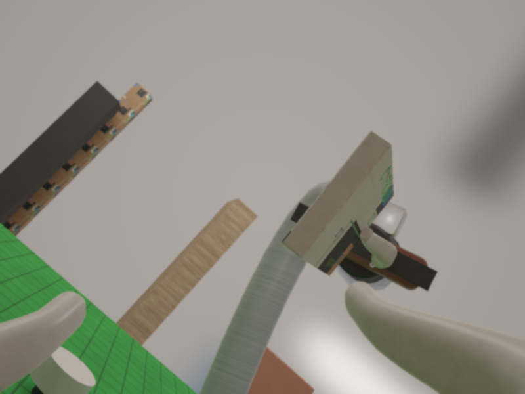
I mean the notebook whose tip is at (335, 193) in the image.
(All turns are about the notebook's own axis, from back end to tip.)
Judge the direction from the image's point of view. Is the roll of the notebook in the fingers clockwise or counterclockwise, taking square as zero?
Clockwise
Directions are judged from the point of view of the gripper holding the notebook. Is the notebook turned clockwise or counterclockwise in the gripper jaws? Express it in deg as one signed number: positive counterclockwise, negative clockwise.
11
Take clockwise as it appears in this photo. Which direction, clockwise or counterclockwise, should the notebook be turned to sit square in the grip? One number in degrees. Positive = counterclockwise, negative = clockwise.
11
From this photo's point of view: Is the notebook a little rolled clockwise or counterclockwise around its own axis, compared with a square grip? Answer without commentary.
Clockwise
